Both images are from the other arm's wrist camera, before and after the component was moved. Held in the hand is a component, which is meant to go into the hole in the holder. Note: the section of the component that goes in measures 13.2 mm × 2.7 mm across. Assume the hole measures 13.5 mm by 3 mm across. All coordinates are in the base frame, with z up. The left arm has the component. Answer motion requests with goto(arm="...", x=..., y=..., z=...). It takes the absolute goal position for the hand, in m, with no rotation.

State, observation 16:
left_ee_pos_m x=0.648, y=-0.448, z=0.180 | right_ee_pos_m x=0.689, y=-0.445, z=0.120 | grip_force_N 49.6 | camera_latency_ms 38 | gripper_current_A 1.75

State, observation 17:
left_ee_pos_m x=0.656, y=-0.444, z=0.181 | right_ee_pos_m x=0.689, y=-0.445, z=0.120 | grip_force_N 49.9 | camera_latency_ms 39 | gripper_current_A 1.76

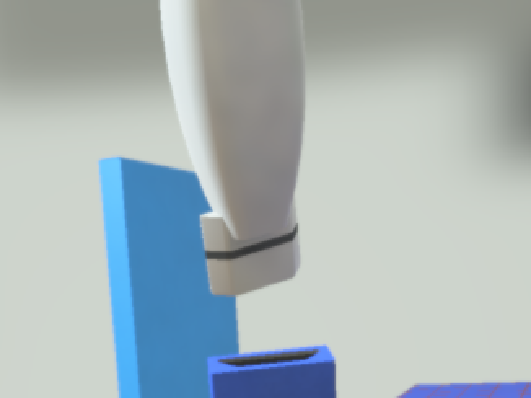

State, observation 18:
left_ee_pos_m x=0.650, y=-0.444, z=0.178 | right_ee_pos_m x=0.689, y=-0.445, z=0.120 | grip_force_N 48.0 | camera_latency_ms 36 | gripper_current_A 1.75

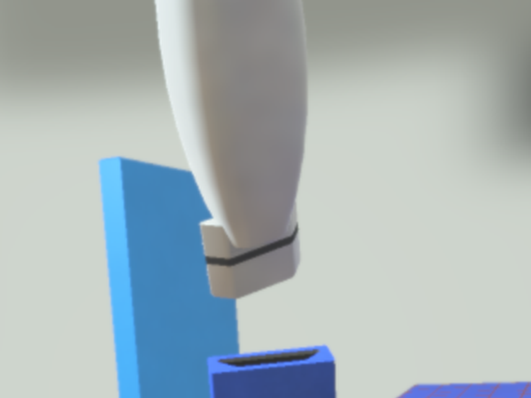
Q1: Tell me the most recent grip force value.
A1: 48.0 N
